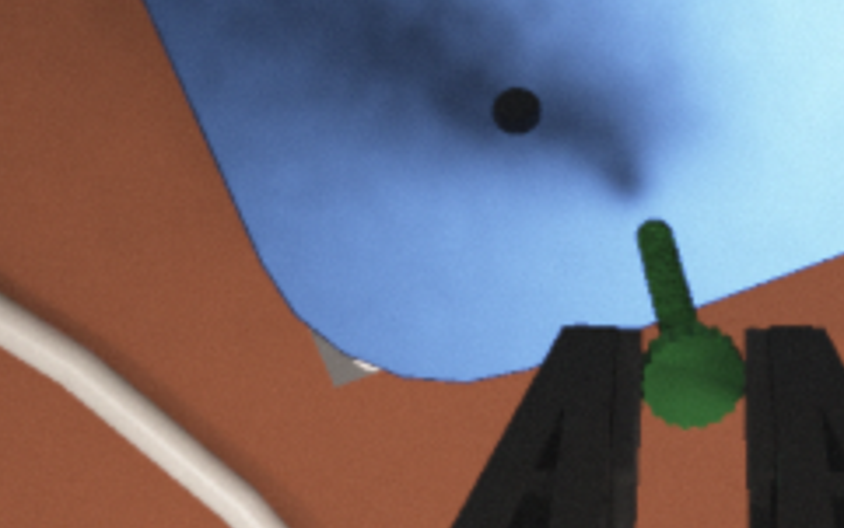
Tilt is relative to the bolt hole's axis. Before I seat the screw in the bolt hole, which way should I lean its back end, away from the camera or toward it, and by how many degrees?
Toward the camera, by 5.2 degrees.
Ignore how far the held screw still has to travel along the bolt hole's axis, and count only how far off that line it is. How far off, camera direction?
9.9 mm too far from the camera.
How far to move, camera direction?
9.9 mm toward the camera.
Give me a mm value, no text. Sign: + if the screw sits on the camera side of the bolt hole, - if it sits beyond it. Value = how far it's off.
-9.9
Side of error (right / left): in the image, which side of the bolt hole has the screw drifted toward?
Right
